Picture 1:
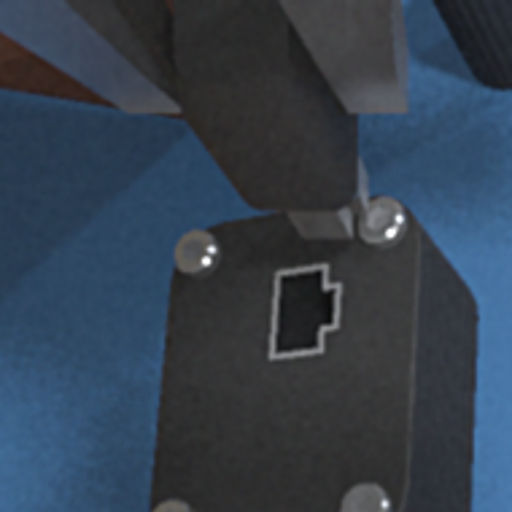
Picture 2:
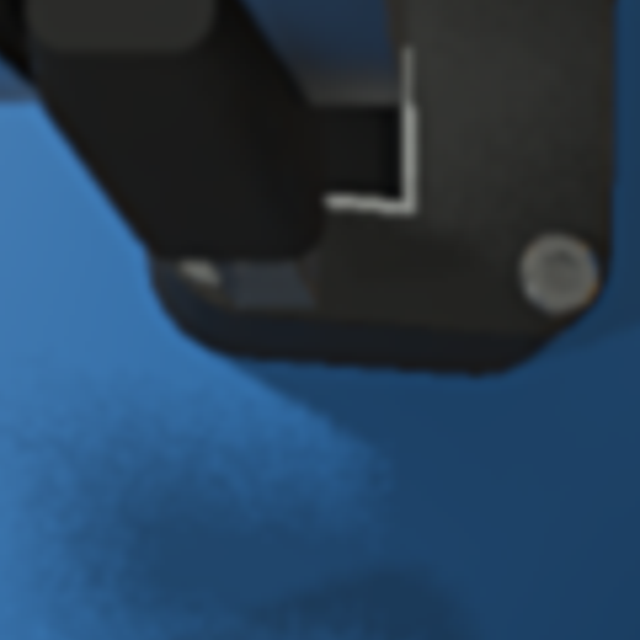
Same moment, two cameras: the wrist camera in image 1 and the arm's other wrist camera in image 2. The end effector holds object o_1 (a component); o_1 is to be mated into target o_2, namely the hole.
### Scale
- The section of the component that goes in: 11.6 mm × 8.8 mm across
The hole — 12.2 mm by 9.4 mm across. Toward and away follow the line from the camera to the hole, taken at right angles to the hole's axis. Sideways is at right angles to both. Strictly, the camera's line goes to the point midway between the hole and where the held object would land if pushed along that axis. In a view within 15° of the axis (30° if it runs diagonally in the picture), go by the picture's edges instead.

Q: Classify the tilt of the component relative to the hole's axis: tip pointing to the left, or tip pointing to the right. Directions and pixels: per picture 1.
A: Left
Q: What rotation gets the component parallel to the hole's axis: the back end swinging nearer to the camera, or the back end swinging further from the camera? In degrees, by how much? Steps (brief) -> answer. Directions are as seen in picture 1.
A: Tip at (328, 196)
30 mm back along its center line: (262, 73)
If it were straight, that would be at (186, 35)
The difference has a component of 67.1 px nearer to the camera
At about 6.86 px/mm, that's 67.1 / 6.86 = 9.8 mm
Its back end leans asin(9.8 / 30) = 19° that way, so its tip points further from the camera
Final answer: Further, 19°
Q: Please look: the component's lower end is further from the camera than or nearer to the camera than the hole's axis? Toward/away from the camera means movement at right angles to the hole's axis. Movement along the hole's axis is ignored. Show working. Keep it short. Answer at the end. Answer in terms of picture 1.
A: Picture 1: tip at (328, 196), hole at (299, 311)
Picture 2: tip at (277, 238), hole at (363, 125)
Let g be the gap along the axis, d the offset away from picture 1's camera, and s the offset to the right in picture 1
s ≈ 14.1 mm
In picture 1 it looks 6.4 mm out along the axis: 0.67 g + 0.75 d - 0.05 s = 6.4
In picture 2 it looks -2.9 mm across the axis (right is positive): 0.92 d - 0.4 s = -2.9
Solving: g = 7.3 mm, d = 3.0 mm
Final answer: Further
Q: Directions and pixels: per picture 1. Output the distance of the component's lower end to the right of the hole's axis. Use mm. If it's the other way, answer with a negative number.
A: 14.1
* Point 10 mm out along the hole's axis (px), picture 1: (258, 276)
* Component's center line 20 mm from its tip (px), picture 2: (212, 115)
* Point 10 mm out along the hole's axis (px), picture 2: (378, 87)
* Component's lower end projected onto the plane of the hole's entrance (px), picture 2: (270, 259)
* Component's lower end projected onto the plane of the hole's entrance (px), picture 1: (354, 227)
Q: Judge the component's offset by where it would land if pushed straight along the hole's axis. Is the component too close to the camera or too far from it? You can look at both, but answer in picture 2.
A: Too close
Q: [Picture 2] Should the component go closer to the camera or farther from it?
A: Farther
